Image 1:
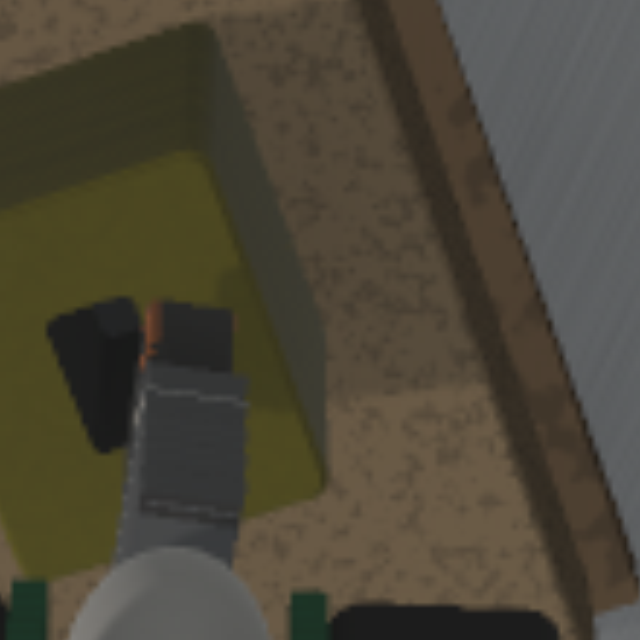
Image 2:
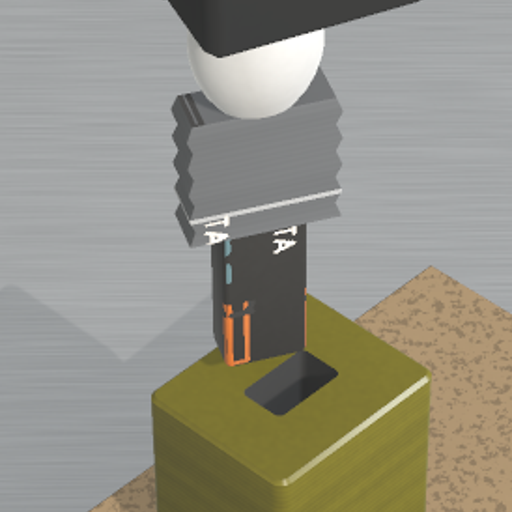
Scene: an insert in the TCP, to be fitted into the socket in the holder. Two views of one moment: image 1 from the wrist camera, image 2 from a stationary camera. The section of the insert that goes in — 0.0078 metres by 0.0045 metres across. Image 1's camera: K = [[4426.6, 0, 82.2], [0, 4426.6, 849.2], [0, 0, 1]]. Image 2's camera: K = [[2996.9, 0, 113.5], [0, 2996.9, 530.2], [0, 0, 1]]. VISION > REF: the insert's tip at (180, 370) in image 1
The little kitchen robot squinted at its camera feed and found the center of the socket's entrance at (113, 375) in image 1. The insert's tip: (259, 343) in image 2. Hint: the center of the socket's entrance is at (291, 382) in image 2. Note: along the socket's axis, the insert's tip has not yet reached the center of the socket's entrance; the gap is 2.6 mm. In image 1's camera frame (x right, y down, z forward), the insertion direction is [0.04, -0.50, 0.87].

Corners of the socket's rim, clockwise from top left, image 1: (41, 321), (131, 291), (184, 428), (96, 457)
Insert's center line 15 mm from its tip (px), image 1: (175, 495)
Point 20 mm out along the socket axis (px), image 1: (100, 543)
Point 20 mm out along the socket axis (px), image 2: (290, 216)
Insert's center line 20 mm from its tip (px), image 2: (257, 175)
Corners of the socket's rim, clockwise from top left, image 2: (240, 392), (302, 348), (341, 373), (279, 418)
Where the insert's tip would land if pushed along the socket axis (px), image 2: (260, 364)
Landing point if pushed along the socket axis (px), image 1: (181, 350)

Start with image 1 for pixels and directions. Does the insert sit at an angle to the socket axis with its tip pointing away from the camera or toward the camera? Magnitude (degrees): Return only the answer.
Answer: 0°

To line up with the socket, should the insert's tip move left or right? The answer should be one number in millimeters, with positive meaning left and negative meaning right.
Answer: 3.5

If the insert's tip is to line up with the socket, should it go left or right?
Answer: Left

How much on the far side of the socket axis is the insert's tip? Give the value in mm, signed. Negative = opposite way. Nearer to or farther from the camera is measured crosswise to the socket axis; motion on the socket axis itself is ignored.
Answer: -1.7

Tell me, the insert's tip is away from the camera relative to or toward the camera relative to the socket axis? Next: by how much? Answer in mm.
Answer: 1.7 mm toward

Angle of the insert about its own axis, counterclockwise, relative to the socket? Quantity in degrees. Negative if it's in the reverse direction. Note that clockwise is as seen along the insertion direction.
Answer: -29

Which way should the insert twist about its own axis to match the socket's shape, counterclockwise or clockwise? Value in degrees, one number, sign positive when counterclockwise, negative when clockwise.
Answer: 29
